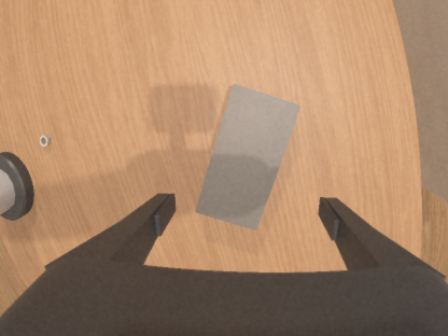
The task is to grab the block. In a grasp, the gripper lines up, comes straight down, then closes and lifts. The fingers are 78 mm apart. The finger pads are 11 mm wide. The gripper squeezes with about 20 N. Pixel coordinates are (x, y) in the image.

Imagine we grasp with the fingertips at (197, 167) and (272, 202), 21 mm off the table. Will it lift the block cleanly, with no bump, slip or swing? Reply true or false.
true
